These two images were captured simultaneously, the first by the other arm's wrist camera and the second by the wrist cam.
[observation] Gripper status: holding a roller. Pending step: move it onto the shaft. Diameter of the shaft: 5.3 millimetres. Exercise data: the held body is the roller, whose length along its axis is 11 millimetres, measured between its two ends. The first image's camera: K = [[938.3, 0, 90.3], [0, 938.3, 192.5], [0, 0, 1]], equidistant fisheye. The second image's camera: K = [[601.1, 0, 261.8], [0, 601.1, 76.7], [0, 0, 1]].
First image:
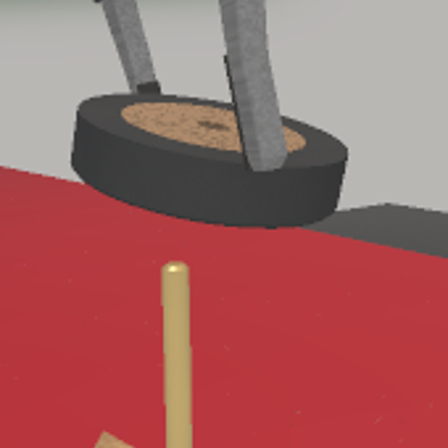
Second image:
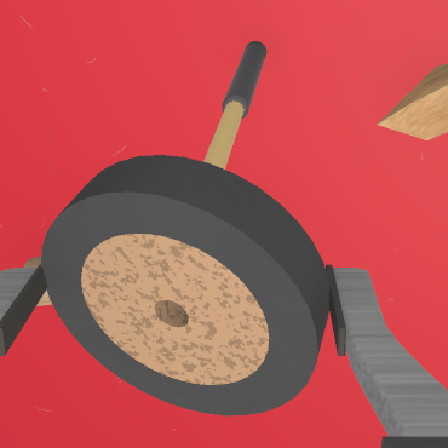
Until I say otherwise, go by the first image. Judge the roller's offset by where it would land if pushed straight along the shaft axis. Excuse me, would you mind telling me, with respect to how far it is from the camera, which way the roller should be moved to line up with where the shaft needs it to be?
Nearer the camera

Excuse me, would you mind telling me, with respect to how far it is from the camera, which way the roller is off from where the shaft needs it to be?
Too far from the camera

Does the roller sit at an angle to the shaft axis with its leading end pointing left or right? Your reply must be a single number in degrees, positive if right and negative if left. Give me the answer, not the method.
-11

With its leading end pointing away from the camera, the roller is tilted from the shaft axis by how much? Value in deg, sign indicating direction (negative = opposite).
9
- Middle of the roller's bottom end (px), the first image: [204, 182]
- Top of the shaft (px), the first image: [175, 264]
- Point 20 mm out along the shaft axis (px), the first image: [171, 161]
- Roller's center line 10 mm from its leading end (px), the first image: [212, 132]
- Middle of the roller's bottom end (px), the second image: [196, 267]
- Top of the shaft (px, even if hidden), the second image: [203, 194]
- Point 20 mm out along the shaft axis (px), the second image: [182, 251]
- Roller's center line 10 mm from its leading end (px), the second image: [174, 307]
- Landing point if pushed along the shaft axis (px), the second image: [211, 222]
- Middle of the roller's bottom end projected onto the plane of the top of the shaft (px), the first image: [206, 259]

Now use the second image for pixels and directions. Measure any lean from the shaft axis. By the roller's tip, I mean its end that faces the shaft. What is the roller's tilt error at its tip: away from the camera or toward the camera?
The tip is off by 11° toward the camera.

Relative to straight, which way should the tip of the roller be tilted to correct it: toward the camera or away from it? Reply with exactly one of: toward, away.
away
